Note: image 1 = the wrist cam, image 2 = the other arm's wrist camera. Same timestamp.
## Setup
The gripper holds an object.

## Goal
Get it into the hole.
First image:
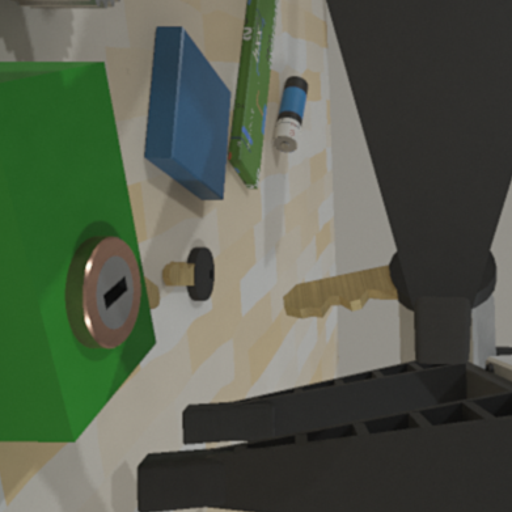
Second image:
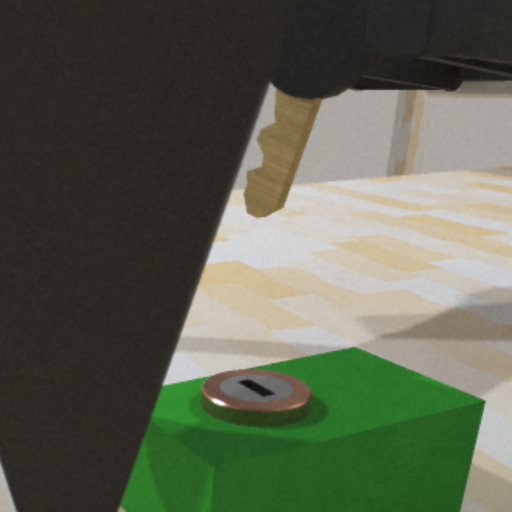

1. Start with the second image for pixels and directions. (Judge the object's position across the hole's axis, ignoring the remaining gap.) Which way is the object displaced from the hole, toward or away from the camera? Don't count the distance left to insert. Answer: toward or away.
away
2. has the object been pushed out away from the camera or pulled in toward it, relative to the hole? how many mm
pushed out away from the camera, 2 mm
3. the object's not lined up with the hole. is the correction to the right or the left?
to the right
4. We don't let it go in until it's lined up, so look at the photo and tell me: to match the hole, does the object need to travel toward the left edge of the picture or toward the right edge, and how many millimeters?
Toward the right edge, 3 mm
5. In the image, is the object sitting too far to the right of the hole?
No
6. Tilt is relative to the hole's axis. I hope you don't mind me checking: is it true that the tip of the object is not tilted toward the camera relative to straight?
Yes
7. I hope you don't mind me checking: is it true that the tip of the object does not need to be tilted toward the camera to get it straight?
No
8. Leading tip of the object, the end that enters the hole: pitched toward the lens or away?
Away
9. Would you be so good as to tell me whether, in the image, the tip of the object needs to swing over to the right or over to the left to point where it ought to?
It needs to swing 14° over to the right.
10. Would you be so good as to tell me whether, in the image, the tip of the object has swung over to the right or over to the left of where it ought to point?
It has swung 14° over to the left.
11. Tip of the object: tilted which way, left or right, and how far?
14° to the left
